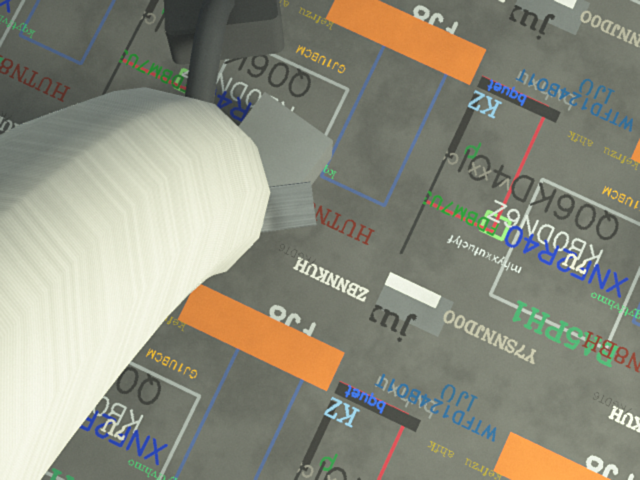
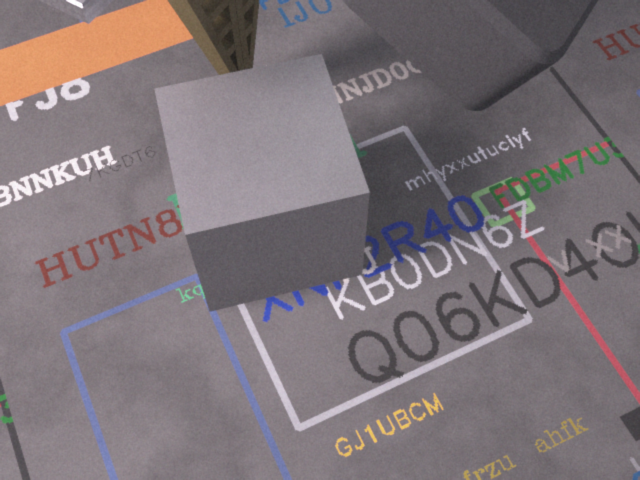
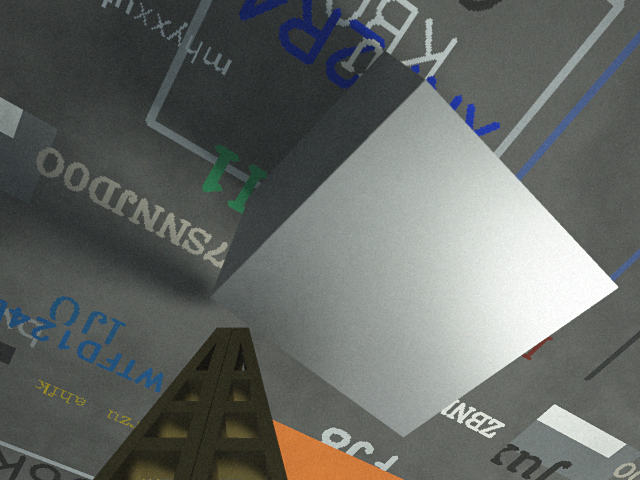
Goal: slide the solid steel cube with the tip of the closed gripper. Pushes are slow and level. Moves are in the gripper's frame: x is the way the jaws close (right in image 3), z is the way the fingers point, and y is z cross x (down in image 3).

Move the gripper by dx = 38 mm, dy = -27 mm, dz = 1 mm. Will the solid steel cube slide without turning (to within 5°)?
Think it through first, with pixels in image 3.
The push goes from [234, 337] to [375, 251].
In image 3, it goes mostly right.
The center of mass is at [393, 231]. Projected to the push's height, it's at [386, 207].
The push's line passes below the center of mass.
Pushing right, below the center of mass, turns it counterclockwise.
Answer: No.
